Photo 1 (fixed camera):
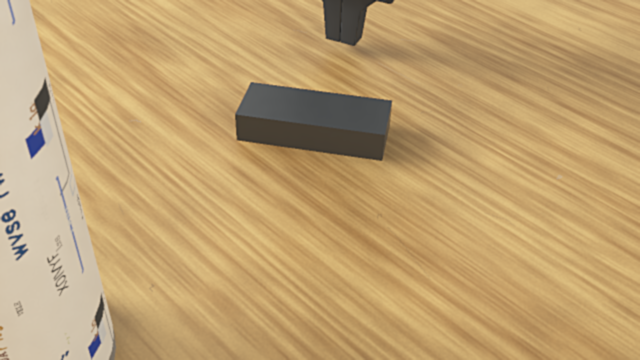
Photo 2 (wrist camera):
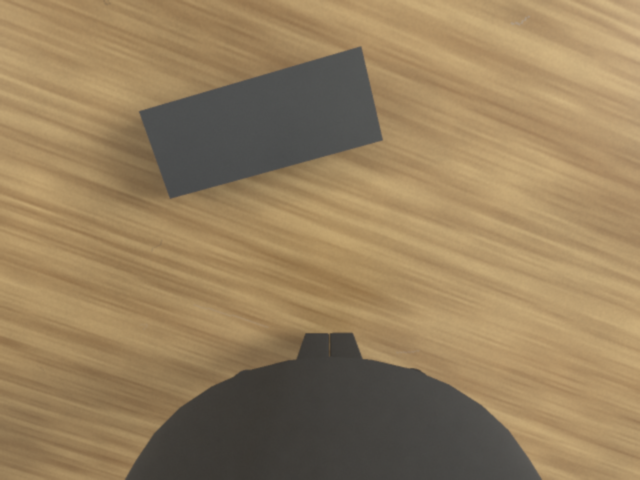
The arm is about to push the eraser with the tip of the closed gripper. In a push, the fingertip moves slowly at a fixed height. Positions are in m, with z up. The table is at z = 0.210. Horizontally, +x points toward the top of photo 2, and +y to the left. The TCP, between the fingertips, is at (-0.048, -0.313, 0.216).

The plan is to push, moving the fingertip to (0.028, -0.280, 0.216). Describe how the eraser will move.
It slides, and turns clockwise by about 40° (seen from above).
